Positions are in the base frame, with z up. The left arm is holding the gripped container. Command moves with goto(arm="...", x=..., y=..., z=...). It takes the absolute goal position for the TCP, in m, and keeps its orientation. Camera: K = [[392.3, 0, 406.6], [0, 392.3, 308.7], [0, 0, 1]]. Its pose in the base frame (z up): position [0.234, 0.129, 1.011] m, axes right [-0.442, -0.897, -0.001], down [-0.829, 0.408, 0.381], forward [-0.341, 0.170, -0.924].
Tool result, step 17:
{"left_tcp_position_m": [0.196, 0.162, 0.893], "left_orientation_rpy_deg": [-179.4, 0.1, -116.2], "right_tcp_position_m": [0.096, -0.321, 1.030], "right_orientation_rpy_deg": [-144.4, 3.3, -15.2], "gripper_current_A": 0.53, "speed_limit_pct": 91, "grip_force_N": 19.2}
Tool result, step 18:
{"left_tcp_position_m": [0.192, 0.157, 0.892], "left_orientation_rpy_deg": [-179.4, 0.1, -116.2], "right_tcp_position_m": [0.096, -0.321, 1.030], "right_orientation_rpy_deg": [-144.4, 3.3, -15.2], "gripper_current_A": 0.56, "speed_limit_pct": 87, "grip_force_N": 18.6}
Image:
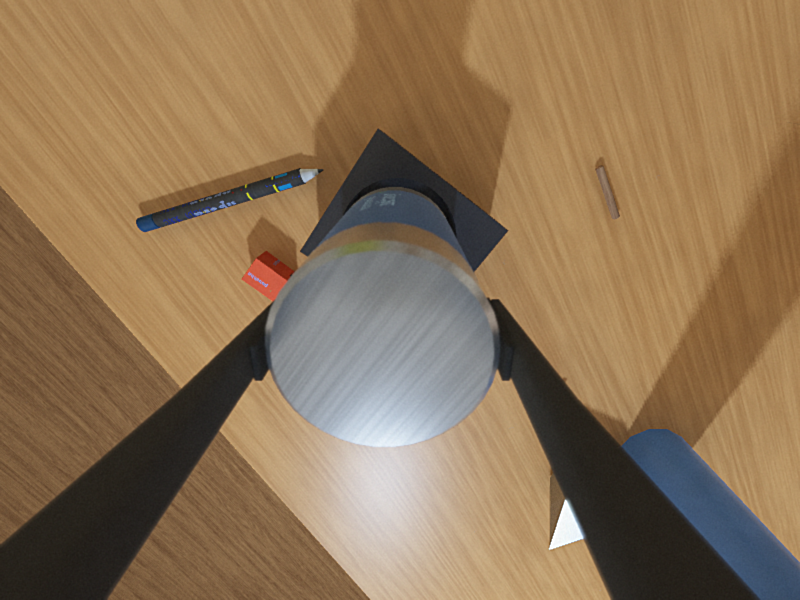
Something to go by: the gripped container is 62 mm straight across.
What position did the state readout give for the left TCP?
[0.192, 0.157, 0.892]
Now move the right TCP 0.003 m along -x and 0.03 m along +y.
goto(arm="right", x=0.093, y=-0.291, z=1.030)
